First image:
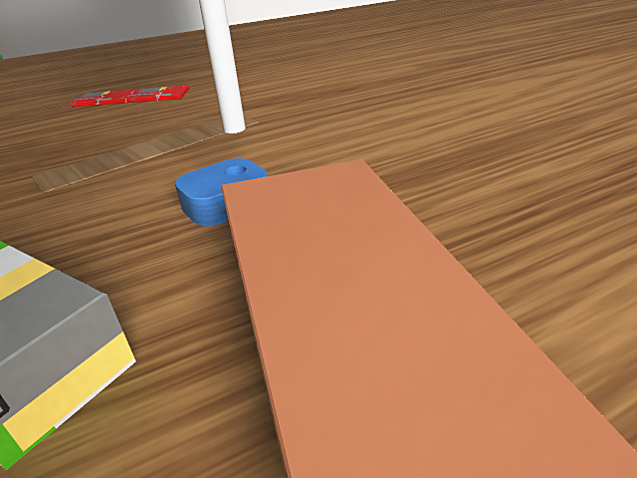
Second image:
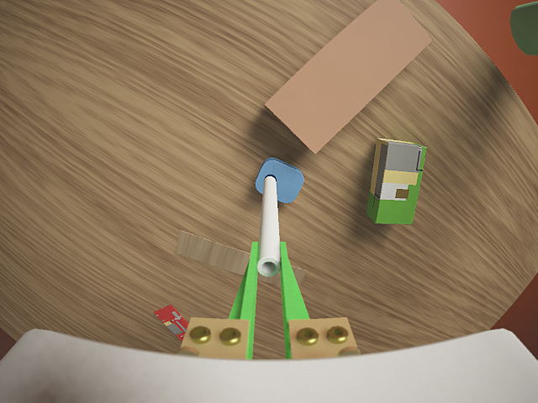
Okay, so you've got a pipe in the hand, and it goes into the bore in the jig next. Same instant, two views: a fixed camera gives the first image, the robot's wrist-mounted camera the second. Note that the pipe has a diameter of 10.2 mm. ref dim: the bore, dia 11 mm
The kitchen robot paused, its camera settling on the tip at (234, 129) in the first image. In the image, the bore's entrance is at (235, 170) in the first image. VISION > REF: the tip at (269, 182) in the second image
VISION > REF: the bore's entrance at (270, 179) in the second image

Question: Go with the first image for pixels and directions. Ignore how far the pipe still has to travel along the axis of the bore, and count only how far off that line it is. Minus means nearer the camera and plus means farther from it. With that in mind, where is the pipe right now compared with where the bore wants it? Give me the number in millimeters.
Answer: -2.3 mm
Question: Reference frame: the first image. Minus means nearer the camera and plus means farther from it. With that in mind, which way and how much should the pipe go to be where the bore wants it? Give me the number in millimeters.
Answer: +2.3 mm
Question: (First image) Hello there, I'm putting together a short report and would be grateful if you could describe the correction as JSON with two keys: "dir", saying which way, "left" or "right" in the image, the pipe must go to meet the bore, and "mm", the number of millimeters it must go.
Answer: {"dir": "left", "mm": 3.3}
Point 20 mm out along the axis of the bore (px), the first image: (227, 132)
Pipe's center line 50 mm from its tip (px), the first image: (213, 11)
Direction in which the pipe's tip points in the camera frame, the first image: [0.07, 0.83, 0.55]
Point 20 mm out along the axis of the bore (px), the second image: (270, 186)
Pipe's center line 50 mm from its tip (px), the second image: (269, 202)
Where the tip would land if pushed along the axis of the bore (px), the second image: (269, 175)
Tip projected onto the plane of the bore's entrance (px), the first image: (242, 171)
